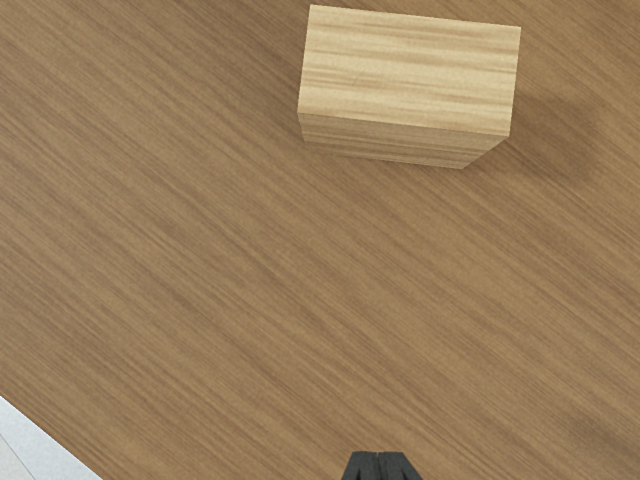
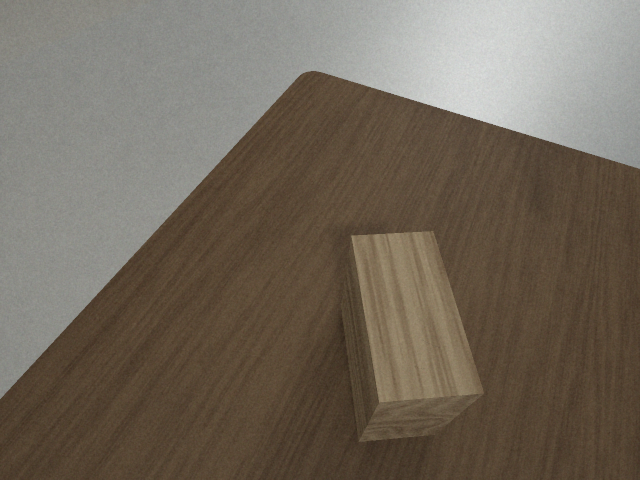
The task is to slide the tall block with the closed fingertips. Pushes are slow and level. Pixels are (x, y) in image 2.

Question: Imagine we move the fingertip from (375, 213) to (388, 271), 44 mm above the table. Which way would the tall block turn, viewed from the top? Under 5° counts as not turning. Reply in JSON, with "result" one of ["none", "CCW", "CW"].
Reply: {"result": "none"}
